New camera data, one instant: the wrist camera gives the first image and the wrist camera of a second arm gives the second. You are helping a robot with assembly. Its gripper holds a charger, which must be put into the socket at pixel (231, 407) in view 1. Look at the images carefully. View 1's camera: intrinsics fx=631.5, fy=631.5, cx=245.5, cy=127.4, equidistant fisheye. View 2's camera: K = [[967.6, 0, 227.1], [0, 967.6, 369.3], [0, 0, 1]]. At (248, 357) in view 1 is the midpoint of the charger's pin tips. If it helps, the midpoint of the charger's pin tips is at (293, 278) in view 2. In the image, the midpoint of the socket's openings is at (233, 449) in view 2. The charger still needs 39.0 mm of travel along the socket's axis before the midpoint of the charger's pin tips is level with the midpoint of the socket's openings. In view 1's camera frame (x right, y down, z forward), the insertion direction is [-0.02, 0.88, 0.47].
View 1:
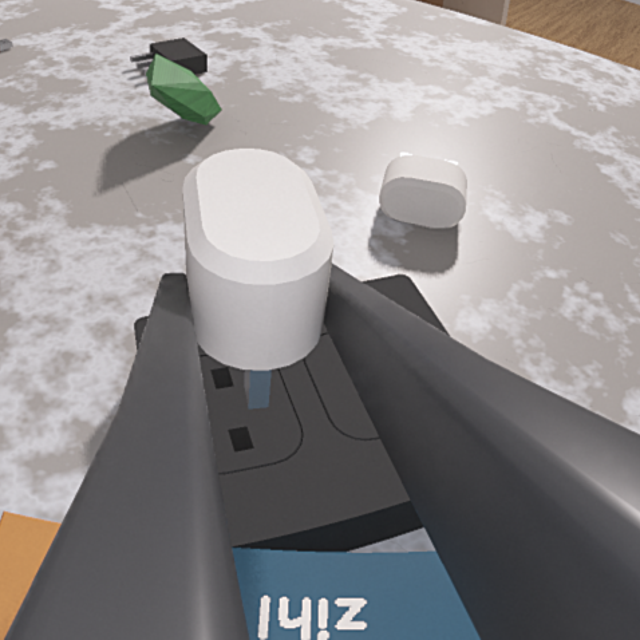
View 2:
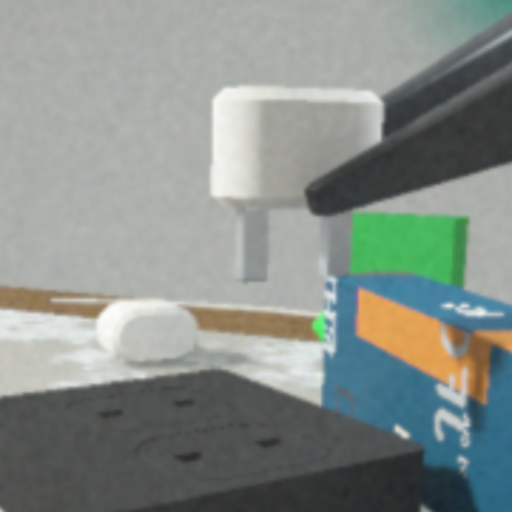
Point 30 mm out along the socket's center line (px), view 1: (231, 334)
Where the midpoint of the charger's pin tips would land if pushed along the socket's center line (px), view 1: (244, 453)
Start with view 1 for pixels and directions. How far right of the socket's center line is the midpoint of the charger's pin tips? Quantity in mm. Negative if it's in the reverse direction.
3.9
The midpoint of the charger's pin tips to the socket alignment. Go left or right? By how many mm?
Left, 3.9 mm
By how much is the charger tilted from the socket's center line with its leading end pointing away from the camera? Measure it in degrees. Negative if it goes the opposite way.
0
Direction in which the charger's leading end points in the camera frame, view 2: [-0.01, 0.97, 0.23]
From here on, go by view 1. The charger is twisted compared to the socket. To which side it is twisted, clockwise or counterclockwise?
Clockwise
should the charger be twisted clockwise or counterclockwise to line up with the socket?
counterclockwise
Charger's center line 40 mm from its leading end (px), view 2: (298, 100)
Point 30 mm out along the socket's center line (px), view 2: (235, 322)
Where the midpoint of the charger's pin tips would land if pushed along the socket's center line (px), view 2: (289, 439)
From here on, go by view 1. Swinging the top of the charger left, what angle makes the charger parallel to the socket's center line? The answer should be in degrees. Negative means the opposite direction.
0
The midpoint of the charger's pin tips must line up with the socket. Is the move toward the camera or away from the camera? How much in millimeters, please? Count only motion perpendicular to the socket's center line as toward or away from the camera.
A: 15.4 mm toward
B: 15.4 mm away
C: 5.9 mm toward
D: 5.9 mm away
B
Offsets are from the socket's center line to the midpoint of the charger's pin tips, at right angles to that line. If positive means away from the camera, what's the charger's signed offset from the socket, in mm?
-15.4 mm
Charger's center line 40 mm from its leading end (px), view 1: (254, 207)
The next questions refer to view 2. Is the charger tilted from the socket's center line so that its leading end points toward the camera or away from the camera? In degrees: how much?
0 degrees
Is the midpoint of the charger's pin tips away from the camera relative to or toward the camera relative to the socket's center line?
Away
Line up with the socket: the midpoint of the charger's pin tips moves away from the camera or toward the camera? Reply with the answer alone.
Toward
